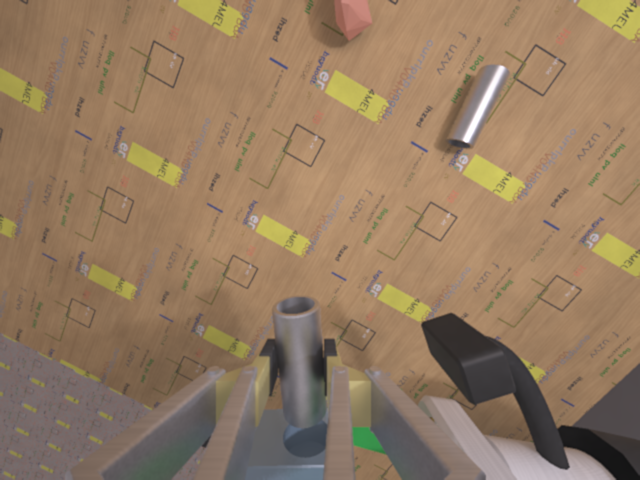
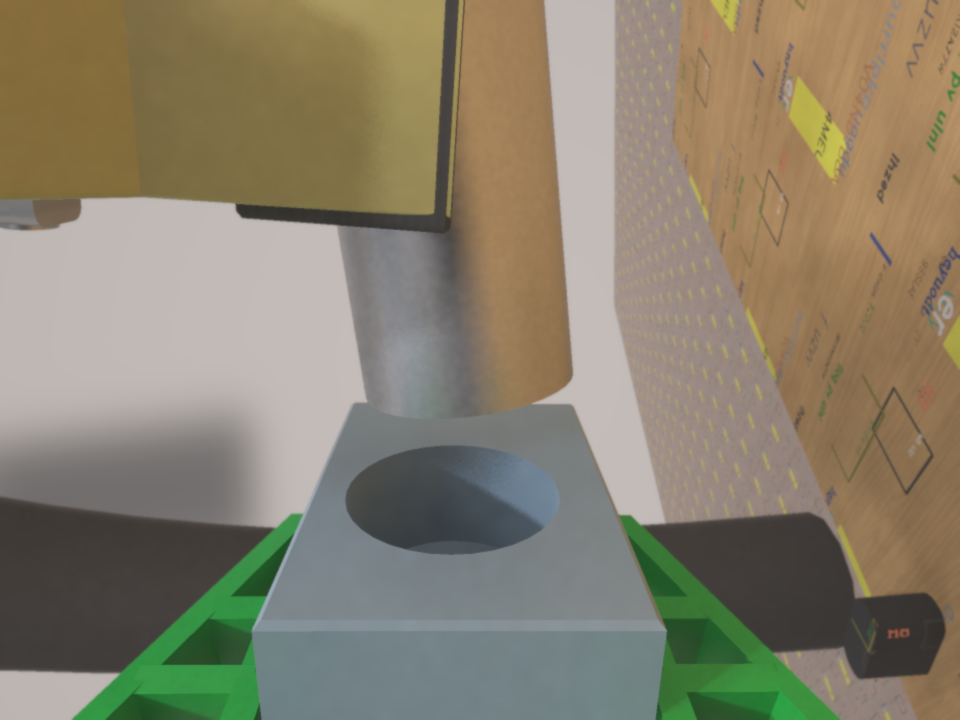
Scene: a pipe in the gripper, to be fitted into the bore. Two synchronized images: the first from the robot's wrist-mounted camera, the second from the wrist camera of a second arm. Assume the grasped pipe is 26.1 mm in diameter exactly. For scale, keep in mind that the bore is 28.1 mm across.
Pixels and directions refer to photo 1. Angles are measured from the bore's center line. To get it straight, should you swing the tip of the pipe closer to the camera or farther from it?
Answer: closer
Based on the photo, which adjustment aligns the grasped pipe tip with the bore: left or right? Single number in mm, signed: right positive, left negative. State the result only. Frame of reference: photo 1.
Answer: 0.6
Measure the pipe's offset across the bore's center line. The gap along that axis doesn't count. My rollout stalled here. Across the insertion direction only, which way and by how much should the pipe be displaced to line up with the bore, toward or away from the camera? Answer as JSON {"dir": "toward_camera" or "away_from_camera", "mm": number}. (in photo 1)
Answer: {"dir": "toward_camera", "mm": 2.0}
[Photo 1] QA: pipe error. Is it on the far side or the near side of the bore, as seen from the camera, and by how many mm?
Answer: Far side, 2.0 mm
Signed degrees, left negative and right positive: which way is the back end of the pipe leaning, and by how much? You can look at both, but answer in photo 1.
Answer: -3.1°
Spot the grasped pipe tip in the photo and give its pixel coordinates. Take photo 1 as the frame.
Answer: (305, 407)
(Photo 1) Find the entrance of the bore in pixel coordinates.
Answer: (306, 434)
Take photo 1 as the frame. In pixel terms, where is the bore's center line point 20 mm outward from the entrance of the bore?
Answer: (306, 402)
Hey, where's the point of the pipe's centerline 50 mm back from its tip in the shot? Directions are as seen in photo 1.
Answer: (298, 330)
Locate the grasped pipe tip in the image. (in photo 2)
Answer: (469, 380)
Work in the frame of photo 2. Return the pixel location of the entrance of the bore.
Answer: (453, 491)
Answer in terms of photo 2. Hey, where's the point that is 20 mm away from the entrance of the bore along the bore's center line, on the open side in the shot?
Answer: (453, 347)
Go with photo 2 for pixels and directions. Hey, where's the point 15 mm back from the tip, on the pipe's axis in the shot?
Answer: (454, 262)
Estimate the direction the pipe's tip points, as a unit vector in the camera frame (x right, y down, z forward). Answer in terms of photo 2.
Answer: [0.11, 0.96, 0.27]
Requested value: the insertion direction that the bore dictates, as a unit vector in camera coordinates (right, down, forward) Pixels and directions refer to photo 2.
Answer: [-0.02, 0.95, 0.31]
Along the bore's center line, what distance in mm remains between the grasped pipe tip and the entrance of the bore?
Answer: 15.4 mm
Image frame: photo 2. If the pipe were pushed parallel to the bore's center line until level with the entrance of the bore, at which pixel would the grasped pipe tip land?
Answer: (467, 488)
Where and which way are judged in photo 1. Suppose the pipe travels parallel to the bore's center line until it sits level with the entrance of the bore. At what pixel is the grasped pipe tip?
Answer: (305, 432)
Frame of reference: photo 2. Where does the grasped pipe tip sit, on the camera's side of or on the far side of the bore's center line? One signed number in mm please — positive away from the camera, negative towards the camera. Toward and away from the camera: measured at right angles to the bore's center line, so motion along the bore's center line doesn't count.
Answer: 0.7
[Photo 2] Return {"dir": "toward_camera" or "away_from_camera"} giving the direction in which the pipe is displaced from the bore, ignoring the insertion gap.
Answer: {"dir": "away_from_camera"}
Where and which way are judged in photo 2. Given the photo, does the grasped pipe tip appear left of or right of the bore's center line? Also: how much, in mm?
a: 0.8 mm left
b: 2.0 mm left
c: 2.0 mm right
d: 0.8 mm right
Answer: c
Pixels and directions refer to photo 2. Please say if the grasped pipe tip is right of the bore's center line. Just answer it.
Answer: Yes
